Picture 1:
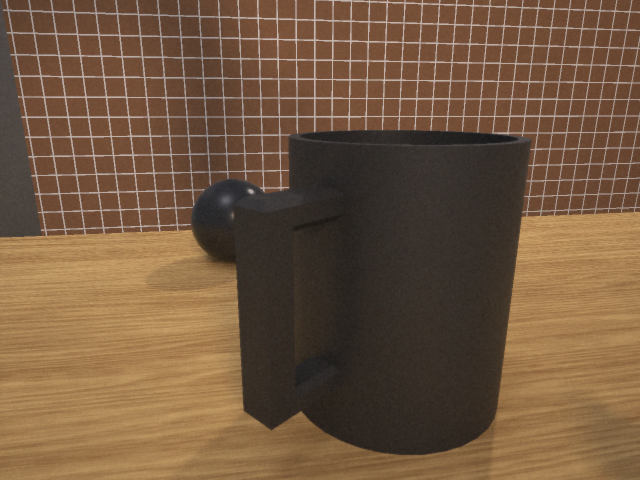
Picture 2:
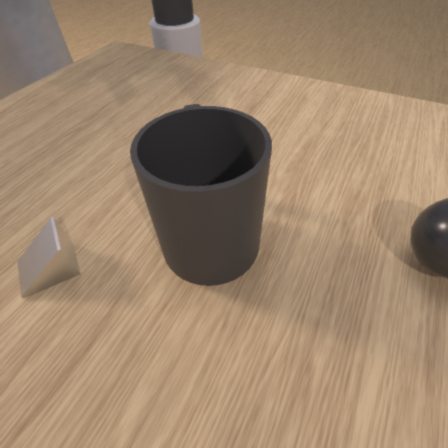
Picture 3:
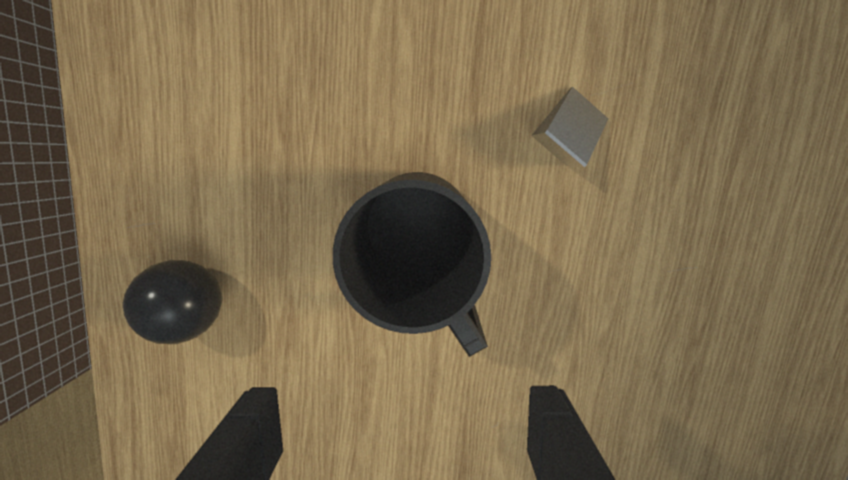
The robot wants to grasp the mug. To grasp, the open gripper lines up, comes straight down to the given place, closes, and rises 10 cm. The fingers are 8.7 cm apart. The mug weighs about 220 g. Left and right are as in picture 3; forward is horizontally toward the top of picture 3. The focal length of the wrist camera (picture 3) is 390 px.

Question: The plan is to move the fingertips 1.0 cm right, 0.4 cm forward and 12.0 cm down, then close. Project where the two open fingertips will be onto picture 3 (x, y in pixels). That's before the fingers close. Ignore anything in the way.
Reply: (363, 292) and (497, 291)

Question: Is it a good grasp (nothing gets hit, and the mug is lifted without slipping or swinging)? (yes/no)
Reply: yes
